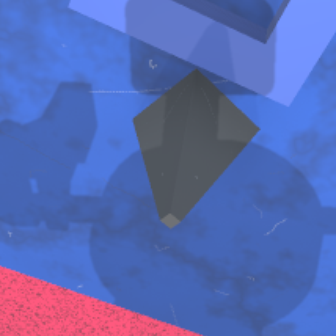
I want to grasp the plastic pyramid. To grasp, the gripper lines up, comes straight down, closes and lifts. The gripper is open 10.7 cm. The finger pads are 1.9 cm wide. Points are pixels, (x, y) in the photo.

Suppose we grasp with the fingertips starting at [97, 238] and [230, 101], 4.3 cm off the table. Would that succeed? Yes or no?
Yes
